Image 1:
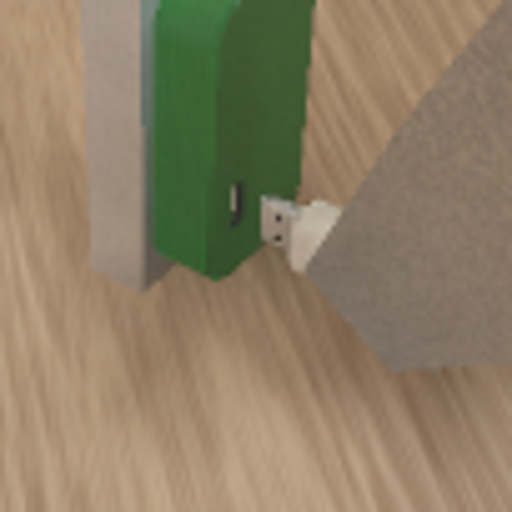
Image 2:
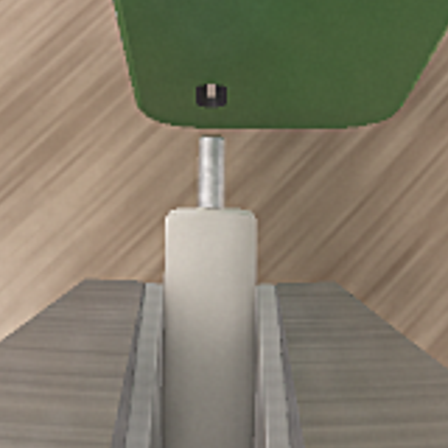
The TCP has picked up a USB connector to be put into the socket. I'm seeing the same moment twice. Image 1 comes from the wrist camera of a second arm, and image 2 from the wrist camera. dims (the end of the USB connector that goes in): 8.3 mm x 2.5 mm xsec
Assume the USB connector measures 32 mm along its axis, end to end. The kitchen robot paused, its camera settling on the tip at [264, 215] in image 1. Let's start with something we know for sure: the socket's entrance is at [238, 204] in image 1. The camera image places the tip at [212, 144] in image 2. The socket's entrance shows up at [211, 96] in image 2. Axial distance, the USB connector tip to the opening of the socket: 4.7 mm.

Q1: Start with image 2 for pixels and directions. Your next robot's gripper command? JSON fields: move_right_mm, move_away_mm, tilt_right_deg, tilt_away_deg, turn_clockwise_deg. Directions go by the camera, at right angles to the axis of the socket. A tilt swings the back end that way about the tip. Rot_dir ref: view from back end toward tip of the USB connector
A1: {"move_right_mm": -0.2, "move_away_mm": 0.0, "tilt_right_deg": 0, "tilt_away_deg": 0, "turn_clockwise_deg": 0}
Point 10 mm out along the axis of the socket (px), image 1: [293, 229]
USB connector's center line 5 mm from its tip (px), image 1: [292, 228]
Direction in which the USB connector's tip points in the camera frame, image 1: [-0.81, -0.40, 0.43]
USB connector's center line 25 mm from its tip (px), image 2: [208, 409]
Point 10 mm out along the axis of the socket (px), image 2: [209, 199]
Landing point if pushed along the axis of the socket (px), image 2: [212, 96]
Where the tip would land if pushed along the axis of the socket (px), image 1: [238, 203]
